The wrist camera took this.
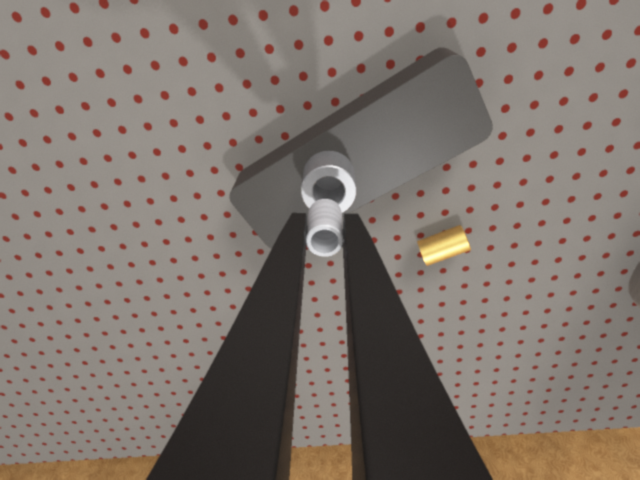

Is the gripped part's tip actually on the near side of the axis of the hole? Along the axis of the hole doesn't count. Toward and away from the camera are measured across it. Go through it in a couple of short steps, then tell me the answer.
Tip at (325, 213), hole at (328, 192)
Gap along the axis ≈ 11.5 mm
Pushed straight in, it lands at (325, 198)
Its miss has a component of 6.6 px to the far side
Scale that way ≈ 2.49 px/mm
Offset = 6.6 / 2.49 = 2.7 mm
So: No
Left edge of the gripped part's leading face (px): (308, 213)
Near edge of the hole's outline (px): (328, 177)
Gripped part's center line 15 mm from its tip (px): (324, 236)
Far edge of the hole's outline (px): (328, 206)
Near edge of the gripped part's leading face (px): (325, 198)
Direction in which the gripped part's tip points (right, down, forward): [0.02, -0.53, 0.85]
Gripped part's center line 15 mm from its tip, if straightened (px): (324, 237)
